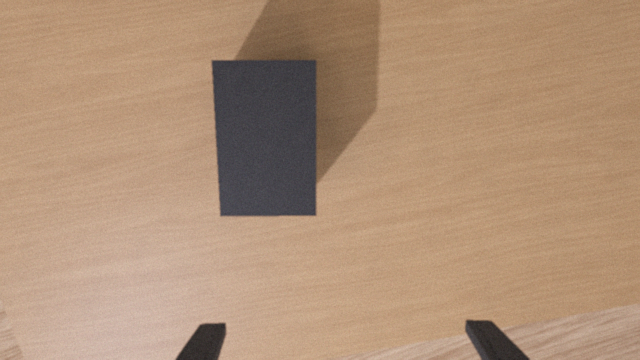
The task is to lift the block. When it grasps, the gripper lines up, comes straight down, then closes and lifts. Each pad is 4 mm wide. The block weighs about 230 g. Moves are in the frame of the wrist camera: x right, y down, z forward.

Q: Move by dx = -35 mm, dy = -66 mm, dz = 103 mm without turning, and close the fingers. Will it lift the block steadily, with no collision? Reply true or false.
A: true
